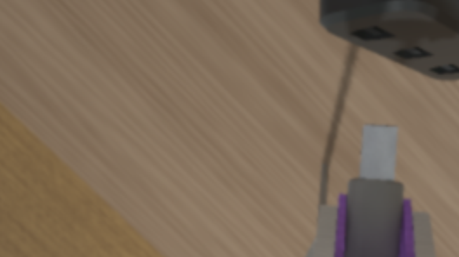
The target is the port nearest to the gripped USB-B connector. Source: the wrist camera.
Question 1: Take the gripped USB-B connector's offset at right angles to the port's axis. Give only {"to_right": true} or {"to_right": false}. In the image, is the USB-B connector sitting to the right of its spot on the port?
{"to_right": true}
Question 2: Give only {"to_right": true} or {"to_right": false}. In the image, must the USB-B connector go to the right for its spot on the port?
{"to_right": false}
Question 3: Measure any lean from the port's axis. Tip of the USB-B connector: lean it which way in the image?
Left
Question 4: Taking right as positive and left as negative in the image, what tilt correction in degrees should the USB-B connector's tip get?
-5°
